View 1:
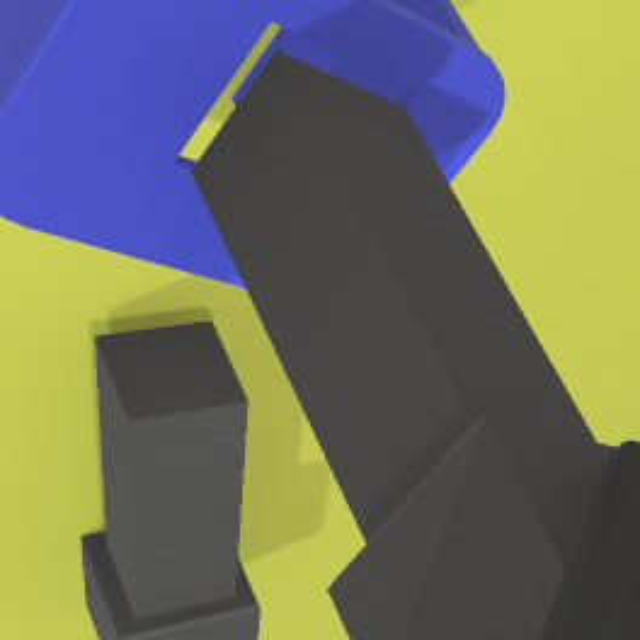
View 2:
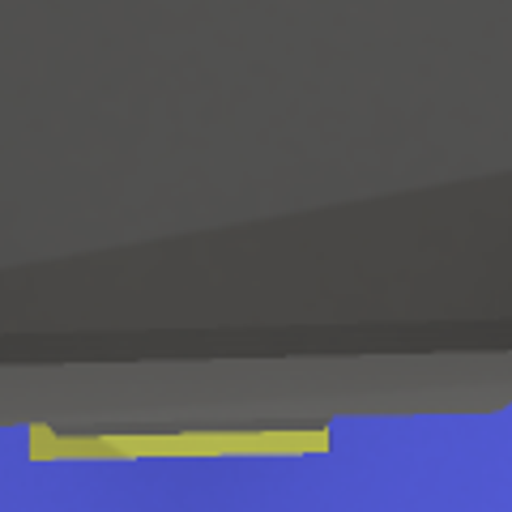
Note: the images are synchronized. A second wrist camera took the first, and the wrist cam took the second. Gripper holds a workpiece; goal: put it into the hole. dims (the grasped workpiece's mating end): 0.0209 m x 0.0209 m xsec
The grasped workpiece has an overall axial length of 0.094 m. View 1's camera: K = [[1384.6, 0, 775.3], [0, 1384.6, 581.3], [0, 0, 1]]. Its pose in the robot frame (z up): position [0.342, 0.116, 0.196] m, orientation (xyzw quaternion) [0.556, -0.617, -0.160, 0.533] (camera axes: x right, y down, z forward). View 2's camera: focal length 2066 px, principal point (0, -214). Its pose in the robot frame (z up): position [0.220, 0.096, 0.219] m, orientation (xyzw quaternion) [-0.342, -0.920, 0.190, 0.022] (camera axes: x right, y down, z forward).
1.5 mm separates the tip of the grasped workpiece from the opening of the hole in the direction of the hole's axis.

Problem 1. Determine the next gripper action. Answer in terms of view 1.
It's lined up and straight, so push it straight in.

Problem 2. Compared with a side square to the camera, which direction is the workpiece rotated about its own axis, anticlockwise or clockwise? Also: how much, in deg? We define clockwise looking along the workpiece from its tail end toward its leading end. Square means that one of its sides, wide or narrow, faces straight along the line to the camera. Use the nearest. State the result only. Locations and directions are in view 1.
36 degrees anticlockwise

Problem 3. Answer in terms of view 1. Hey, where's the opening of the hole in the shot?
(299, 126)

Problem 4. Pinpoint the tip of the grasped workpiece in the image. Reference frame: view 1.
(300, 138)

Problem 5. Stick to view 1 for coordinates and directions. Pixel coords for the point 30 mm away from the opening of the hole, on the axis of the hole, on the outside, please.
(382, 284)

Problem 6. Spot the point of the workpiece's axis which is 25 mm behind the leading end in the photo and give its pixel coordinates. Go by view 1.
(369, 270)

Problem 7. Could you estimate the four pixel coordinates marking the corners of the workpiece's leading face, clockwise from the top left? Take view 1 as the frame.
(276, 49), (405, 107), (321, 216), (190, 171)

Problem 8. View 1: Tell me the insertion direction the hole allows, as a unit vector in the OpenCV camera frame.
[-0.48, -0.79, 0.38]

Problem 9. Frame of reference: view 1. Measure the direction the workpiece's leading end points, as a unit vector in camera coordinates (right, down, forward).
[-0.48, -0.79, 0.38]

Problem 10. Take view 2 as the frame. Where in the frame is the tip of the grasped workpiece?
(182, 298)

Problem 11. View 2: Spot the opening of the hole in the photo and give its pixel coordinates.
(171, 302)

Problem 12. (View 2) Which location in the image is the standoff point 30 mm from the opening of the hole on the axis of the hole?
(166, 243)

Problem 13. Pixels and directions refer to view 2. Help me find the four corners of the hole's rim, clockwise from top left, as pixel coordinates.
(21, 161), (308, 150), (331, 452), (28, 460)

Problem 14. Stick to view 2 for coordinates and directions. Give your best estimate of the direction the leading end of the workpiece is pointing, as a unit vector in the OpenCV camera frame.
[0.09, 0.37, 0.93]

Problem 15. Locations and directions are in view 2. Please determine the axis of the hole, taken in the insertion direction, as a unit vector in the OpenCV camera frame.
[0.09, 0.36, 0.93]

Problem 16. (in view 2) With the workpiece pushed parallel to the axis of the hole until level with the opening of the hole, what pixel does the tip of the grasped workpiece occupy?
(183, 300)

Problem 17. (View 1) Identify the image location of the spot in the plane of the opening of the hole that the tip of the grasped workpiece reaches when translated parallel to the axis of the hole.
(296, 131)

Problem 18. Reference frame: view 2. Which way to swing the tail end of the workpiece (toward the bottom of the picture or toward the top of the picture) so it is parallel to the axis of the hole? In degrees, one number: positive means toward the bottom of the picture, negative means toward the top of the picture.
0
